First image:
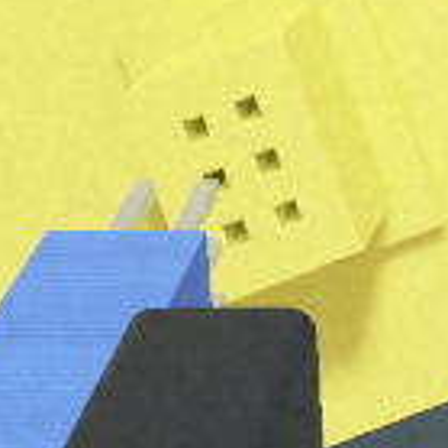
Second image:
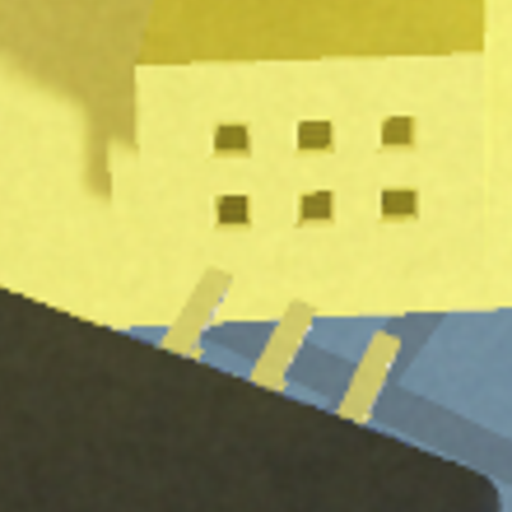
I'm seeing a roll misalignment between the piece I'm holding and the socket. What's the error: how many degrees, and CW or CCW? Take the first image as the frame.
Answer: 20° CW
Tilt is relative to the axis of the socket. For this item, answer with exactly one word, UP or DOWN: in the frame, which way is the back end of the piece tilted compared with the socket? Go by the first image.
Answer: DOWN
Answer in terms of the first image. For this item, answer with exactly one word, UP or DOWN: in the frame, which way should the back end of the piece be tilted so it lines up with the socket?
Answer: UP
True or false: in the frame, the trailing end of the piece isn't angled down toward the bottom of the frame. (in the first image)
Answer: False
